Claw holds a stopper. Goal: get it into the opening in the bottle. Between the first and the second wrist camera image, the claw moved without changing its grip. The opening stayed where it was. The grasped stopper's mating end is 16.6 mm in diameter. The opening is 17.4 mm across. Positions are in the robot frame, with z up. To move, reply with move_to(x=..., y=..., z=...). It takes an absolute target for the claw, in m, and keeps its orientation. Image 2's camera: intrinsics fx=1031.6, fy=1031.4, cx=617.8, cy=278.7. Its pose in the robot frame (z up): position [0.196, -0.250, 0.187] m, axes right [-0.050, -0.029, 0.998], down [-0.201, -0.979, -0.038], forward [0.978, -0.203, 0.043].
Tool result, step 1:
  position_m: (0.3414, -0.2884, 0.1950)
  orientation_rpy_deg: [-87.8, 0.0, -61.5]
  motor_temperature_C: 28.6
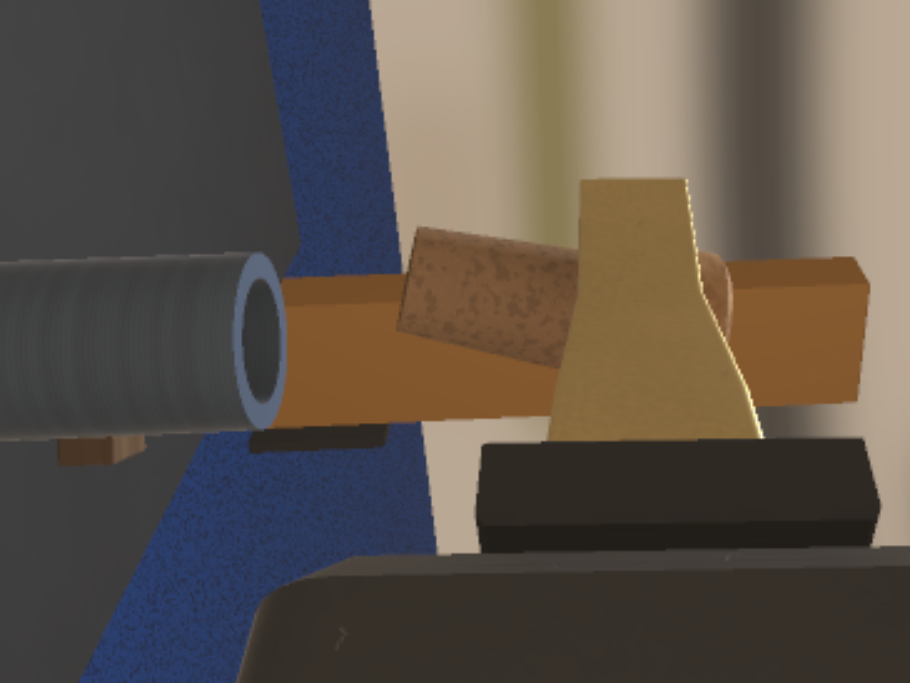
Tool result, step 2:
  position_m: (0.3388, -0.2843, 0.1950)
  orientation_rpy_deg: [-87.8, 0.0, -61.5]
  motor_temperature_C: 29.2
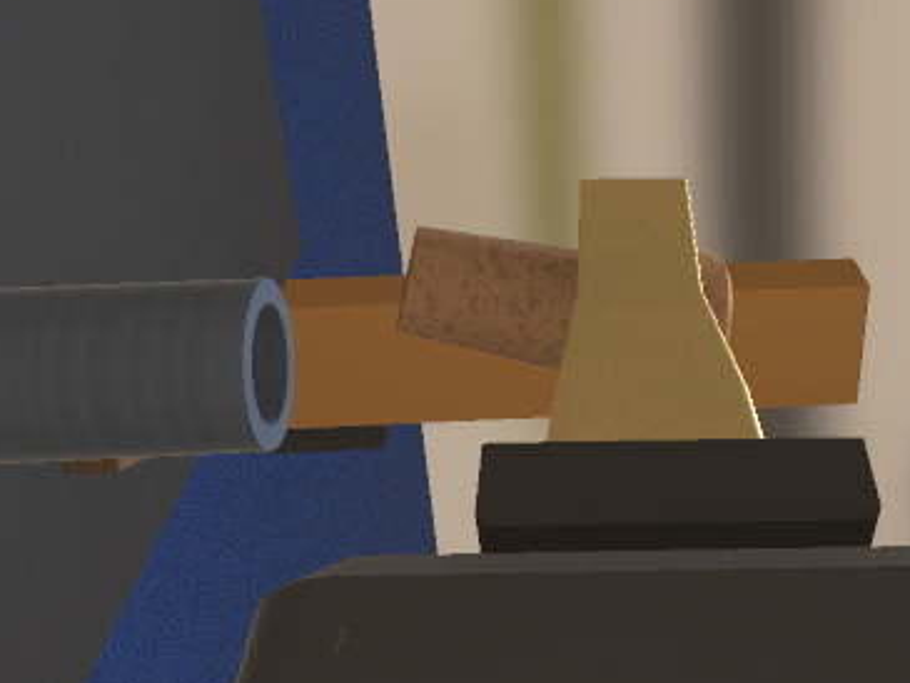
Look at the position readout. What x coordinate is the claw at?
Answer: 0.3388
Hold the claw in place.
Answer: move_to(x=0.3388, y=-0.2843, z=0.1950)
